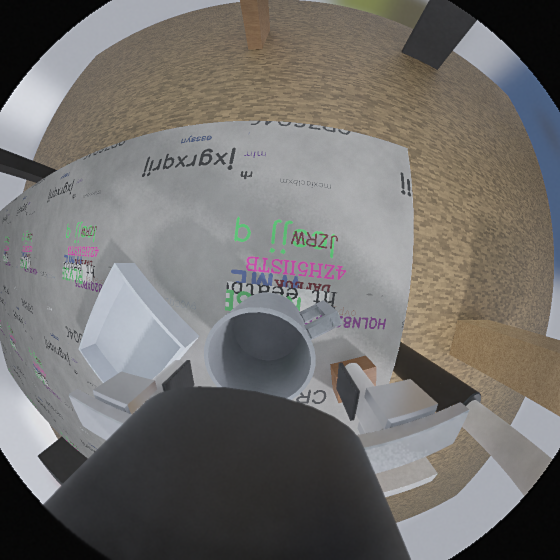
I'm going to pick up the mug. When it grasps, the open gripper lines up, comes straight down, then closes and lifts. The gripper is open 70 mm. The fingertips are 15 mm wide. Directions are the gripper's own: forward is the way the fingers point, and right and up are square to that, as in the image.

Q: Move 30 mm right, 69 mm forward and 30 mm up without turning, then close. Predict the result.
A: A finger hits the mug on the way in.

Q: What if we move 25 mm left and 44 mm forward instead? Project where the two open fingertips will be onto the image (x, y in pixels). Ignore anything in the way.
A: (186, 340) and (284, 344)

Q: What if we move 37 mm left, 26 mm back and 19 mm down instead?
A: (118, 414) and (252, 446)
